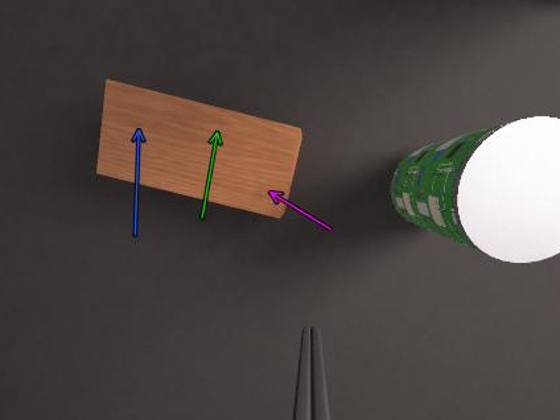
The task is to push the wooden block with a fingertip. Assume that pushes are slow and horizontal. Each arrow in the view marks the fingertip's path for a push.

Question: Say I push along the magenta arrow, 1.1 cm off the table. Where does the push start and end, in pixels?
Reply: From (330, 229) to (270, 192)

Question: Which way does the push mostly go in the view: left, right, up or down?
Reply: left

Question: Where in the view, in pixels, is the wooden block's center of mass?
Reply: (207, 153)

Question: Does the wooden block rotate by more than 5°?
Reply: No
